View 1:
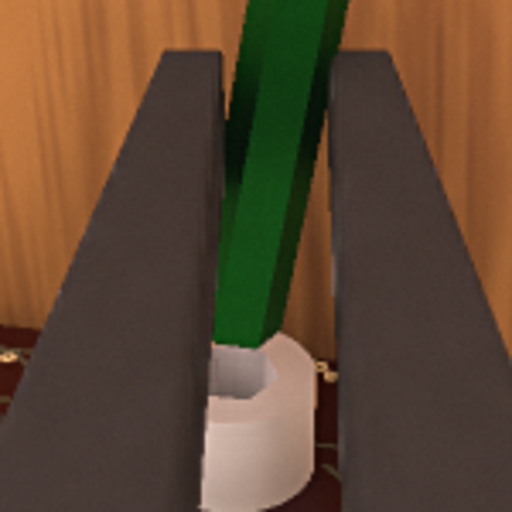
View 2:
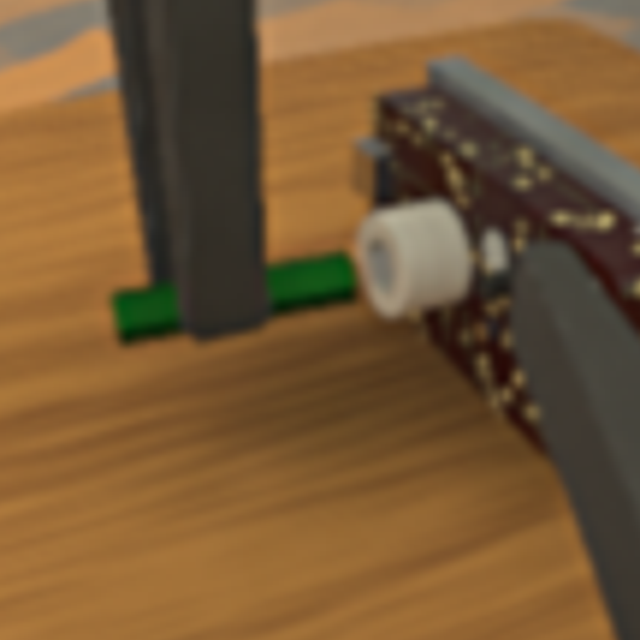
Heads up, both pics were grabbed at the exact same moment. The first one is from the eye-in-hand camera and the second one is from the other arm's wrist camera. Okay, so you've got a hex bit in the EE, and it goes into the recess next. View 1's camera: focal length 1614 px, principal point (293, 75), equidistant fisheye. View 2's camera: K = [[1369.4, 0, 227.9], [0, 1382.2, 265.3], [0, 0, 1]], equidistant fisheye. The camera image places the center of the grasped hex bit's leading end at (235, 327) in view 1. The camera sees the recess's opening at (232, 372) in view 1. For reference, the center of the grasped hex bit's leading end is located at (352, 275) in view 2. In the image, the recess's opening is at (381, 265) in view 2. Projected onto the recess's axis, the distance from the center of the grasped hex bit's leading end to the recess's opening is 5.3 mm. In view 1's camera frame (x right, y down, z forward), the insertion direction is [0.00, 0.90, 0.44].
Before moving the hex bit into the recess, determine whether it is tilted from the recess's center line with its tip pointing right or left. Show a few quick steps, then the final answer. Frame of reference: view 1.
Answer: Tip at (235, 327)
30 mm back along its center line: (283, 78)
If it were straight, that would be at (230, 77)
The difference has a component of 53.2 px right
At about 10.11 px/mm, that's 53.2 / 10.11 = 5.3 mm
Its rear end leans asin(5.3 / 30) = 10° that way, so its tip points left
So: Left
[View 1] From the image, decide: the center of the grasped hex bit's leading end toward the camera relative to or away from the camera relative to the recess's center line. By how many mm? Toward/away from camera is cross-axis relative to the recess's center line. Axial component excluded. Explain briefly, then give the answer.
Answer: View 1: tip at (235, 327), recess at (232, 372)
View 2: tip at (352, 275), recess at (381, 265)
Let g be the gap along the axis, d the offset away from view 1's camera, and s the offset to the right in view 1
s ≈ 0.5 mm
In view 1 it looks 4.8 mm out along the axis: 0.8 g + 0.6 d = 4.8
In view 2 it looks 0.6 mm across the axis (down is positive): 0.94 d - 0.33 s = 0.6
Solving: g = 5.4 mm, d = 0.8 mm
So: Away, 0.8 mm
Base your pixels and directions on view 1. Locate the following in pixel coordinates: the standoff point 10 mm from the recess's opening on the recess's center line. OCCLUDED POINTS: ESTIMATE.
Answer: (230, 296)
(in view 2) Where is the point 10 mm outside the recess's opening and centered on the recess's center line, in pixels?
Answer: (329, 277)
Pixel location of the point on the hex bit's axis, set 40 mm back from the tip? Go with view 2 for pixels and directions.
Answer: (125, 317)
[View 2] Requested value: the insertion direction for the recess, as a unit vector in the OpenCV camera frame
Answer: [0.93, -0.20, 0.31]
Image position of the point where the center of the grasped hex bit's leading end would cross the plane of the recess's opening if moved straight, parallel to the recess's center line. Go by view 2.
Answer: (380, 269)
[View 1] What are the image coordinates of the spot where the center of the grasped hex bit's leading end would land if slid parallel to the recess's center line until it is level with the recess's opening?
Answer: (236, 367)
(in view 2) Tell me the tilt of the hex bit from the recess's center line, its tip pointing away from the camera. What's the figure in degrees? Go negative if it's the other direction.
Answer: -10
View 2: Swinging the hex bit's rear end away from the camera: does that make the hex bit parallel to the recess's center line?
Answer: No
